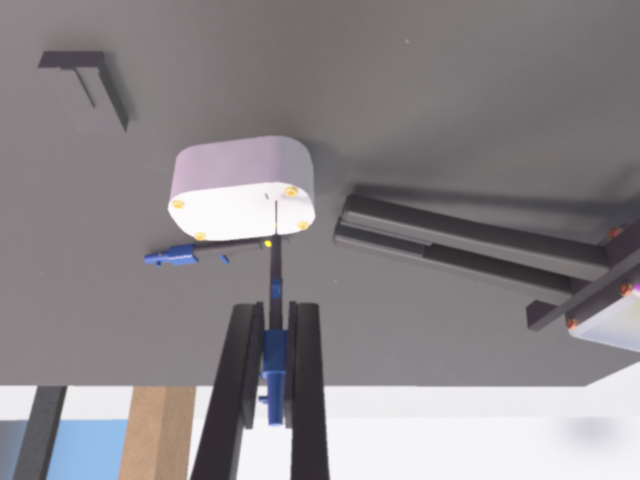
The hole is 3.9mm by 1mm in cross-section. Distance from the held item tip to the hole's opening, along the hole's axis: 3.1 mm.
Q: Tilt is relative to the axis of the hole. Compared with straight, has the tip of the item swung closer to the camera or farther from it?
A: closer
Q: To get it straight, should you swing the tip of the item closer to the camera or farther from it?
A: farther
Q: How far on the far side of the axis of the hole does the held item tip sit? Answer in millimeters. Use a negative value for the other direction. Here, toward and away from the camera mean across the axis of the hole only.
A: -1
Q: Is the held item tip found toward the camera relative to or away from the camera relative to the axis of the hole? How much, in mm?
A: 1 mm toward
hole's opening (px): [266, 196]
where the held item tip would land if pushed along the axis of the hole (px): [276, 195]
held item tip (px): [276, 202]
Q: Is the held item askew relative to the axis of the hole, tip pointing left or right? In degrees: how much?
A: 1.1 degrees left
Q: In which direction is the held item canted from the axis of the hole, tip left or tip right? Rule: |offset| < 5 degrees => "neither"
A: neither
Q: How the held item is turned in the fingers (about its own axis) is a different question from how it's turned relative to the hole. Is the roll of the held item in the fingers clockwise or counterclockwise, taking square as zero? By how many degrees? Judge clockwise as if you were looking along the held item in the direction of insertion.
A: Unclear from this view: somewhere between 32.0 degrees clockwise and 5.0 degrees counterclockwise. I'd look again from closer, or from another side.
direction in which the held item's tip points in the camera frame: [-0.04, -0.87, 0.48]
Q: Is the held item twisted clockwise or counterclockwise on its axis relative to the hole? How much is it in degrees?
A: Can't tell exactly from this view: somewhere between 22.0 degrees clockwise and 15.0 degrees counterclockwise. I'd look again from closer, or from another side.
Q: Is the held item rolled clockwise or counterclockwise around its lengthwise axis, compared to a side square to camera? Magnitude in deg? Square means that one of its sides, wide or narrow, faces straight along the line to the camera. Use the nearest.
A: Hard to tell from this view: somewhere between 33.0 degrees clockwise and 4.0 degrees counterclockwise. A closer look or another angle would help.
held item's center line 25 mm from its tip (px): [276, 269]
